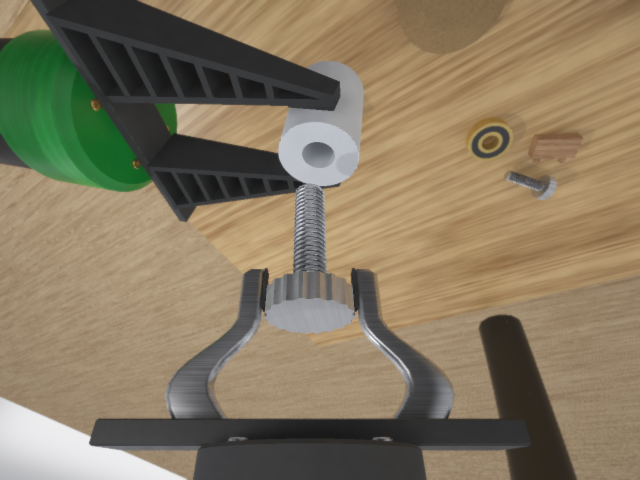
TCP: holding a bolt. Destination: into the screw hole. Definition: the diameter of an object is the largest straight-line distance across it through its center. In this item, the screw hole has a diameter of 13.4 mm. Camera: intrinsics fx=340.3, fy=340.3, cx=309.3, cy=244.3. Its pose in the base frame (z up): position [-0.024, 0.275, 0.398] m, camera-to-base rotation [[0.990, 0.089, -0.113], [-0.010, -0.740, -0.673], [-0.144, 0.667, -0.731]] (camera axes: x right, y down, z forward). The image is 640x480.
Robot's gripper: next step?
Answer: Tilt the bolt's tail end 7° left, pivoting on its leading end. Shift the bolt 0.8 mm right and 9.1 mm closer to the camera. Then slide it straight in.

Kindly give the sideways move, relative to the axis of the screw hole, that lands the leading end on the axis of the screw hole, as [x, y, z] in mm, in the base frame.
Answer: [2.2, 8.6, 2.0]

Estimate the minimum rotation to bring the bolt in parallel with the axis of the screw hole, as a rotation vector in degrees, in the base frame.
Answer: [0, -7, -2]

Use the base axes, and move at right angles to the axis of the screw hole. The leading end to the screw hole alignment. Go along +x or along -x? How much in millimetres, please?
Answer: +x, 2.2 mm

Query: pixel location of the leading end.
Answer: (309, 193)

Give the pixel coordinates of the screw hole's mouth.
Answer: (318, 155)

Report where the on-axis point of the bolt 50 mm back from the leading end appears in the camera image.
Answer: (309, 308)

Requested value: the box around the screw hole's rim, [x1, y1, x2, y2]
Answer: [302, 142, 334, 167]

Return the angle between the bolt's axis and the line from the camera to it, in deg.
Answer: 47°

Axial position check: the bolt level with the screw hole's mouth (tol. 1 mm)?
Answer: no

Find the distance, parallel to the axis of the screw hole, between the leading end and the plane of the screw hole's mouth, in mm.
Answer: 12.6 mm

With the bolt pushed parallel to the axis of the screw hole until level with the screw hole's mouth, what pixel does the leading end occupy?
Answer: (313, 171)

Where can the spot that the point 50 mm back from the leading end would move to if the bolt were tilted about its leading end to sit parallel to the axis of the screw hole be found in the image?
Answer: (289, 306)
